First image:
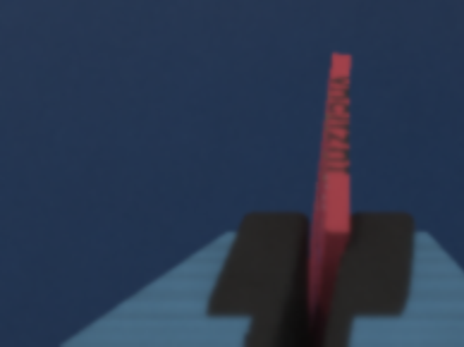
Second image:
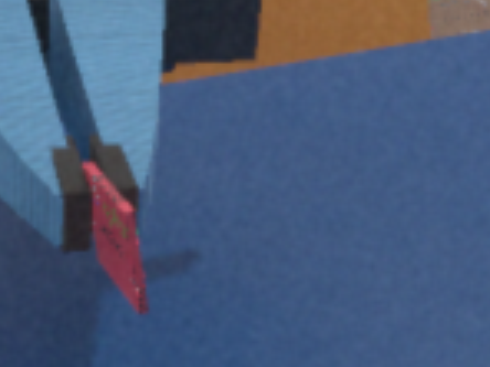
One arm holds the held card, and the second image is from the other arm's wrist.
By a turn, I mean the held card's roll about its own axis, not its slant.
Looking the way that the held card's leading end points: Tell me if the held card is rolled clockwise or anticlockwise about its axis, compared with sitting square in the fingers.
clockwise

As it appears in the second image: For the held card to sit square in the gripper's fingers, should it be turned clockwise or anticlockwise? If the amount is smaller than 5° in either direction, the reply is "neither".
clockwise

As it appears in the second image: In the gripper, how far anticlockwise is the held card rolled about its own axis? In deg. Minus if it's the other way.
7

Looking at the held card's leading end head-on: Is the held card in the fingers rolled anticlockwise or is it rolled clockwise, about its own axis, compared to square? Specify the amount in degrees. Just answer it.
7° anticlockwise
